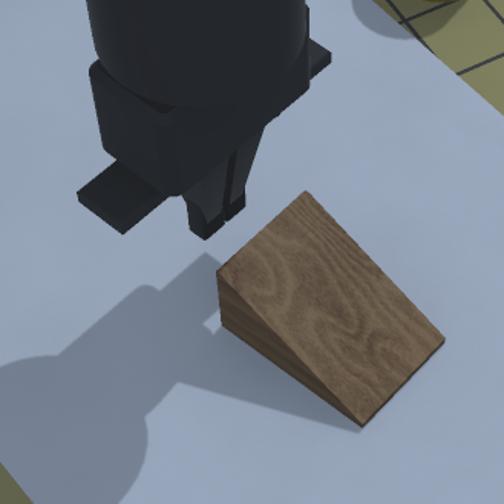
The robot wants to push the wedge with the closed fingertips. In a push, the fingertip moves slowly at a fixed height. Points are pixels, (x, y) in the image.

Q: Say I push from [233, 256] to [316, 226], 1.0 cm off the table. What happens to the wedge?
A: It slides, and turns clockwise by about 15° (seen from above).

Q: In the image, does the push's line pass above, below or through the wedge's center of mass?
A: Above it

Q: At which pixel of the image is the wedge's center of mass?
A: [313, 302]
